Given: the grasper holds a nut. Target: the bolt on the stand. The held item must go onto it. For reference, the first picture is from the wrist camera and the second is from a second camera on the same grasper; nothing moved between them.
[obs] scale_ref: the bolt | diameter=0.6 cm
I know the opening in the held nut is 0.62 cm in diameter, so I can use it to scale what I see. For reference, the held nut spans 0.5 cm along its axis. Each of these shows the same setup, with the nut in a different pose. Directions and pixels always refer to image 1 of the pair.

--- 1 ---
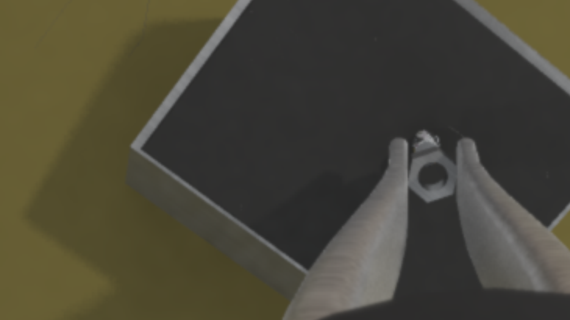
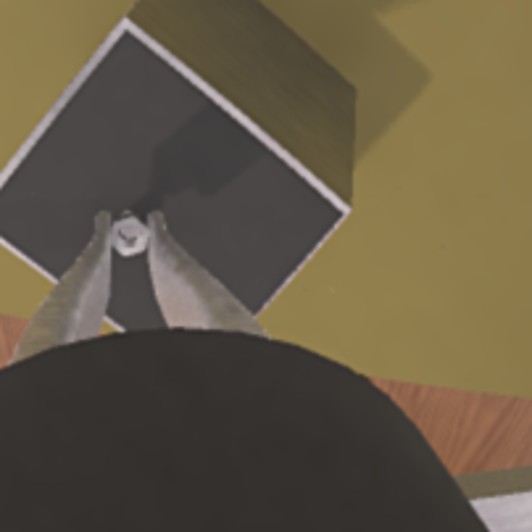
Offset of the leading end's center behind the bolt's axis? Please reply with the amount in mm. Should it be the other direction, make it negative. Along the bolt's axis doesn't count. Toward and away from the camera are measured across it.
1.7
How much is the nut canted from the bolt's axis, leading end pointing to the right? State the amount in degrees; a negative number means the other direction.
-3
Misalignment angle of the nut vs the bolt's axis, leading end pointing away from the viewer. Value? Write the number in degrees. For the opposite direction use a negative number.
2
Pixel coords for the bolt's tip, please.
(427, 153)
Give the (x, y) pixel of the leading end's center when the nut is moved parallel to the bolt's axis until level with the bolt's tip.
(429, 161)

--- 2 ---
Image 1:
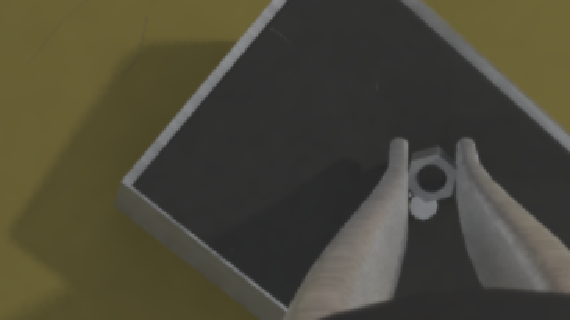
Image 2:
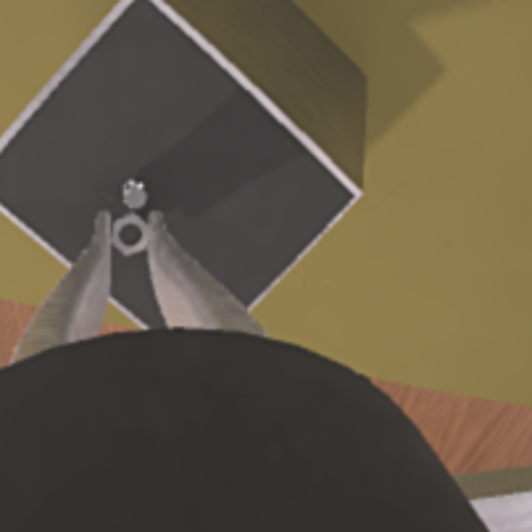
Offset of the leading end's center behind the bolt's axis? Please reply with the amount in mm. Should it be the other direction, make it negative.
-8.5
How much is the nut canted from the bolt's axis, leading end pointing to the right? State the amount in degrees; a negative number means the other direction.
4
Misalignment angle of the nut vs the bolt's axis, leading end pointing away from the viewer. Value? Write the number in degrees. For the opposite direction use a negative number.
-5
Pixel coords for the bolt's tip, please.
(423, 207)
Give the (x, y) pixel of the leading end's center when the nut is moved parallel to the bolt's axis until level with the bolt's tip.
(432, 167)

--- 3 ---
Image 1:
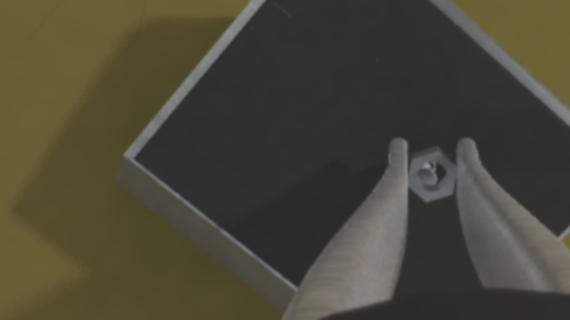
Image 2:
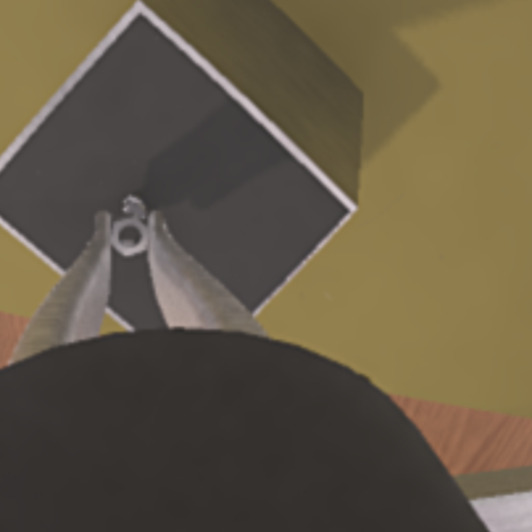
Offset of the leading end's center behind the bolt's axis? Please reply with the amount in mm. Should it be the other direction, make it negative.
-3.4
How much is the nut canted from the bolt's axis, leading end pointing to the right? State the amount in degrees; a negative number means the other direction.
-1
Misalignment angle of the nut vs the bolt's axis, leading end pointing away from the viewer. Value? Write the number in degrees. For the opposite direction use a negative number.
3
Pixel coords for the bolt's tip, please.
(422, 179)
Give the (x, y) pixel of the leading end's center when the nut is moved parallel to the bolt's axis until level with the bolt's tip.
(430, 164)

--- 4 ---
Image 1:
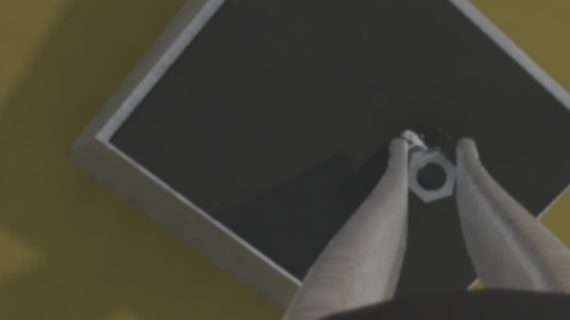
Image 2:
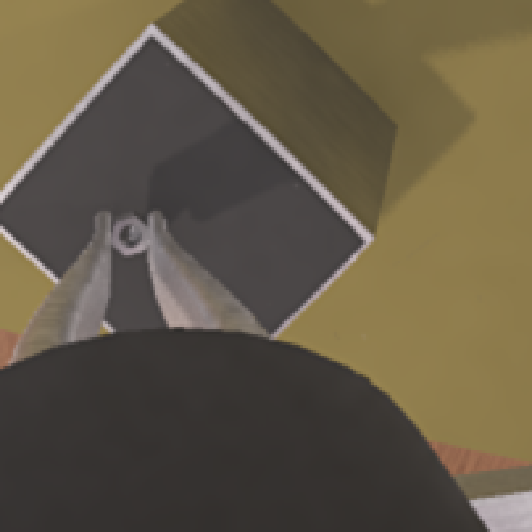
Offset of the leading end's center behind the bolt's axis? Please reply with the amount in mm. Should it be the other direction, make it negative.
2.9
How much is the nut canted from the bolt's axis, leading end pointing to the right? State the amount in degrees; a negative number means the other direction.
6
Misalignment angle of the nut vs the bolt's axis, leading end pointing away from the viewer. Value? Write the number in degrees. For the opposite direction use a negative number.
9
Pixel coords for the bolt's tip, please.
(416, 157)
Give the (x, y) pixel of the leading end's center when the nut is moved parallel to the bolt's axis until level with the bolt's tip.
(430, 165)

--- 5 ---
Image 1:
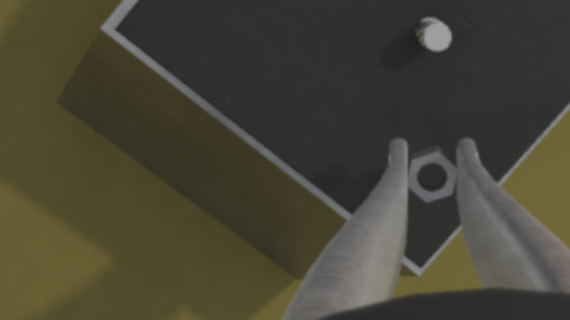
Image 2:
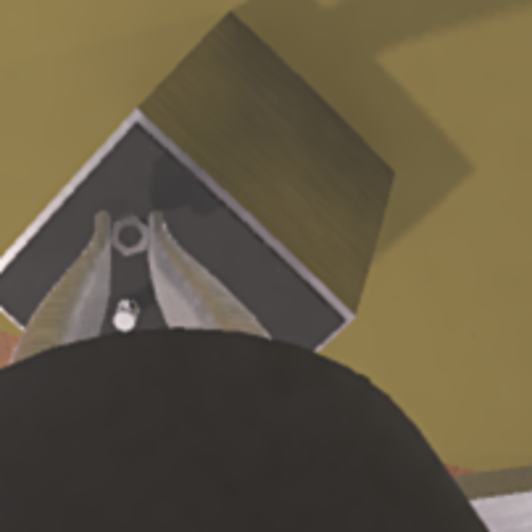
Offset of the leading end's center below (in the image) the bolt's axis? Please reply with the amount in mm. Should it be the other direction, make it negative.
27.3
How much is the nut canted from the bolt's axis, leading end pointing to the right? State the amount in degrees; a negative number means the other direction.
8
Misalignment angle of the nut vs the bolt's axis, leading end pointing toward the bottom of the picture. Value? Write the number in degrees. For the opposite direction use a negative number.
0
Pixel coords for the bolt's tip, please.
(437, 37)
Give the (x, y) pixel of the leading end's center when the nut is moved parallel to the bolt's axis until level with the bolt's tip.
(429, 167)

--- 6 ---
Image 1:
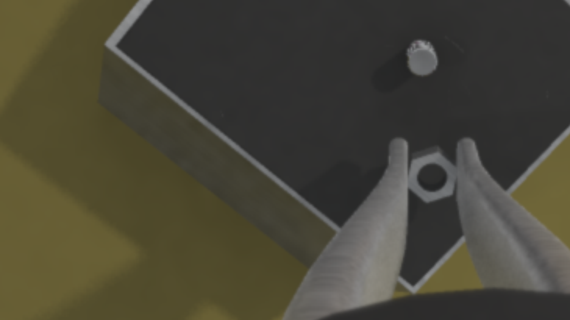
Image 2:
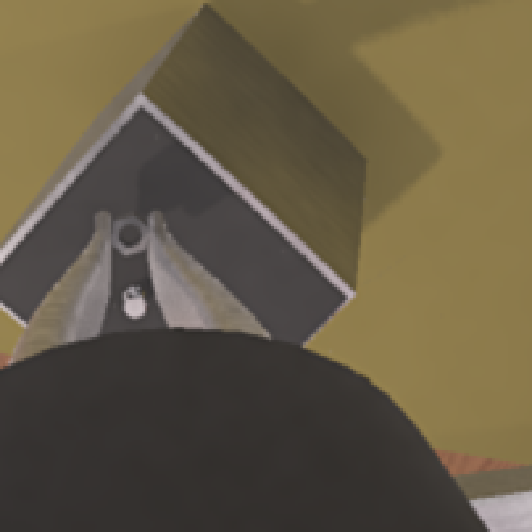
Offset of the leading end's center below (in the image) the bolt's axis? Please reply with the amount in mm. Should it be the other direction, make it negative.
22.6
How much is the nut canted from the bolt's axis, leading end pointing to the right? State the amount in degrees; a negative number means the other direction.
0
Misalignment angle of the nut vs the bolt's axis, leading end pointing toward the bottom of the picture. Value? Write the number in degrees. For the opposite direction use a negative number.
0
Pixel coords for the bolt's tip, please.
(422, 62)
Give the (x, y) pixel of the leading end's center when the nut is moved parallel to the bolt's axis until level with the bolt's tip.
(430, 168)
